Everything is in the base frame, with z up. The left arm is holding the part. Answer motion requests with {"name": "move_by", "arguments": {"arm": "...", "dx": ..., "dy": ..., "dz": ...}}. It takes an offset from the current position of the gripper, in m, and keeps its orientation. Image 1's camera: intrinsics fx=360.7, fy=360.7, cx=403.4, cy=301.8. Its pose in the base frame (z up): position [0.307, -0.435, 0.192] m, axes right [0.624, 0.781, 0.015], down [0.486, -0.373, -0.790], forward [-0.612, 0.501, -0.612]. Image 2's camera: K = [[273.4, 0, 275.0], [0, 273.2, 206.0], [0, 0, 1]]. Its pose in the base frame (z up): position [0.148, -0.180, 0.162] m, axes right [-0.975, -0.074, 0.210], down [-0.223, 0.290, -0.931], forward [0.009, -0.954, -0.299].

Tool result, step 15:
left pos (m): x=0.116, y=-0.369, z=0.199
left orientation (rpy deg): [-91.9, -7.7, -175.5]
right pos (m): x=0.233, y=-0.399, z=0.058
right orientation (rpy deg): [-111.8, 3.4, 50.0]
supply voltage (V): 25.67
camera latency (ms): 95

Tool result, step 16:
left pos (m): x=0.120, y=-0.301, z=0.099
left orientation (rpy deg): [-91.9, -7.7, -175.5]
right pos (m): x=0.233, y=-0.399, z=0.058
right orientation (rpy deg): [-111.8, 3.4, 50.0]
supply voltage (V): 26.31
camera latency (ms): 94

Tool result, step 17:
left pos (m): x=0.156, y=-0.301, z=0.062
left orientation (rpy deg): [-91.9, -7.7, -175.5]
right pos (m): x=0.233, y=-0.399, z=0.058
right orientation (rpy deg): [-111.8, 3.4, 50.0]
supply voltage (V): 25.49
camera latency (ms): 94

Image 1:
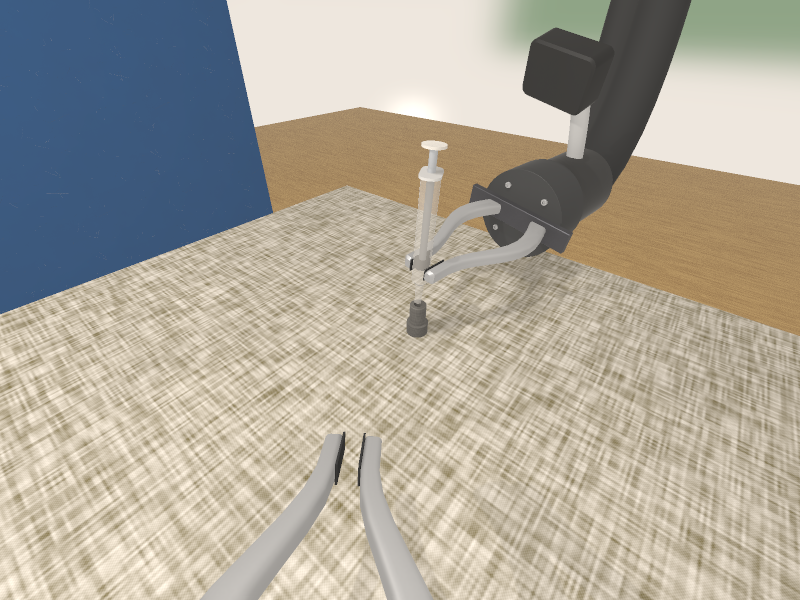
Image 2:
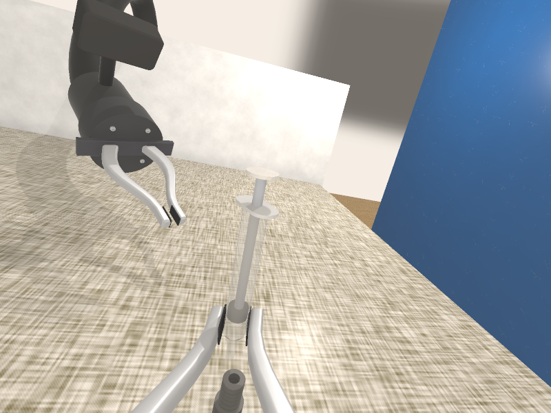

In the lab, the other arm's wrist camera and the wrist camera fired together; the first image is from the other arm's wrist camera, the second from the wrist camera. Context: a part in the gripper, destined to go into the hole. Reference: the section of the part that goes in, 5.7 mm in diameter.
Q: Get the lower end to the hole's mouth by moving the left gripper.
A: {"name": "move_by", "arguments": {"arm": "left", "dx": -0.005, "dy": 0.005, "dz": -0.008}}

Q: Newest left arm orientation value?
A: [-91.9, -7.7, -175.5]

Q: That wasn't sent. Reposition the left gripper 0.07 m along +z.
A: {"name": "move_by", "arguments": {"arm": "left", "dx": 0.000, "dy": 0.000, "dz": 0.070}}
